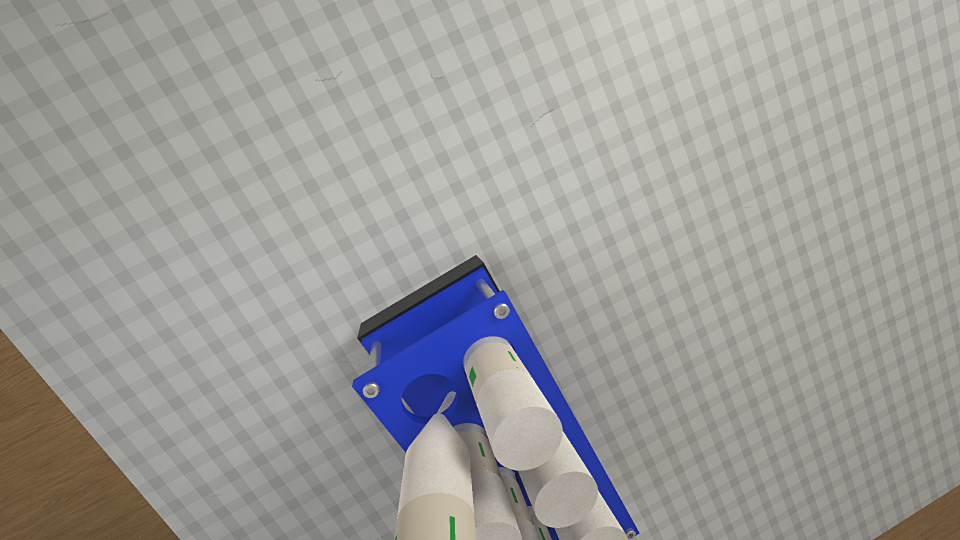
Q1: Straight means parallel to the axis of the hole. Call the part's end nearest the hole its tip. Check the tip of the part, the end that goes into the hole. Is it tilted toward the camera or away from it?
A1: Toward the camera
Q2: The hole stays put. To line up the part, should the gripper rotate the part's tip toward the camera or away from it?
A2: Rotate the tip 2° away from the camera.
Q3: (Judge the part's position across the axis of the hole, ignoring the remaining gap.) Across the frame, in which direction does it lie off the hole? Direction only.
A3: right
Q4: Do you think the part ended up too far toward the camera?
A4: No
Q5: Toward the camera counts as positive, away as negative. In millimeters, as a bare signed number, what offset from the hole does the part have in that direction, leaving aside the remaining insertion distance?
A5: -3.8
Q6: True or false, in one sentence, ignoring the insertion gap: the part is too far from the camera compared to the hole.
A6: True, it is too far from the camera.
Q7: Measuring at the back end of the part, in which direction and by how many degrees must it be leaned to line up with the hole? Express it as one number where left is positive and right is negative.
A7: -7°
